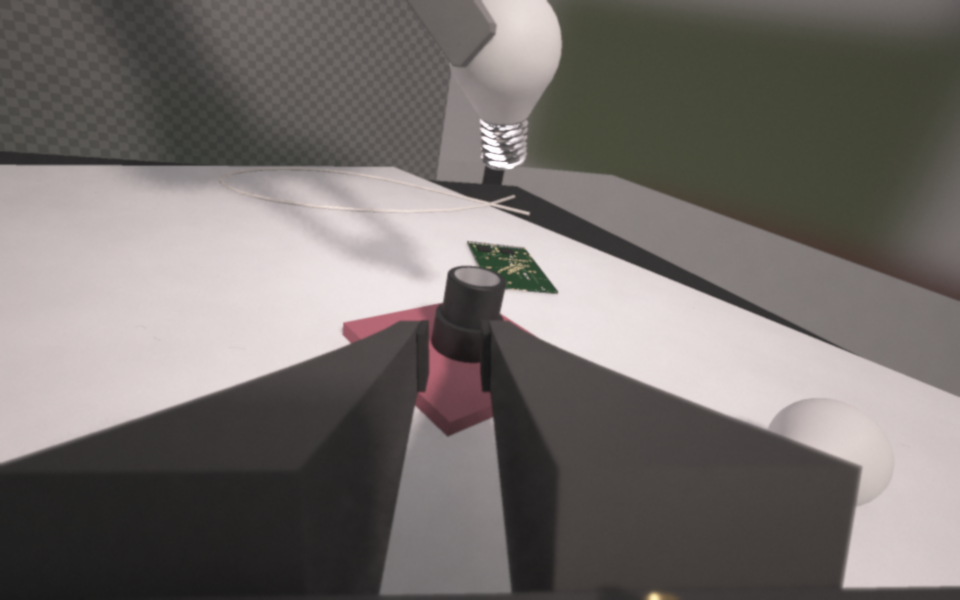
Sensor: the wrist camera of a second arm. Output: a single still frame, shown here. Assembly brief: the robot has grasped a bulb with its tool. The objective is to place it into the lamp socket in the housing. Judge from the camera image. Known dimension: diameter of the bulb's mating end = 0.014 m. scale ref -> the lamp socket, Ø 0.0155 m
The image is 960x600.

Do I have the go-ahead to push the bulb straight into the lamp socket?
Not yet. Swing the bulb's back end 10° right and 18° away from the camera, pivoting on its leading end. Move the bulb 1 mm left. Then slide it straight in.

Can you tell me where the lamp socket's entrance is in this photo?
[477, 276]

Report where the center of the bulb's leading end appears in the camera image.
[504, 160]

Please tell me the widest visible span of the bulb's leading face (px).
44

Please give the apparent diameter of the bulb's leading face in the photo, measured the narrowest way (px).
20

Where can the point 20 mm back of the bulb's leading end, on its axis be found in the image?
[504, 93]

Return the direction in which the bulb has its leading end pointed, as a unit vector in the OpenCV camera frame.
[0.03, 0.75, 0.67]

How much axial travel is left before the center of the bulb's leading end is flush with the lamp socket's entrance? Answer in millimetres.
39 mm

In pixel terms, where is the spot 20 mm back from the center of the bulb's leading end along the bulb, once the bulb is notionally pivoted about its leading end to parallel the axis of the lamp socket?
[517, 90]

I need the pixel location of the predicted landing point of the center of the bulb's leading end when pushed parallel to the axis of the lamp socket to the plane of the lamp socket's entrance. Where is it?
[481, 277]
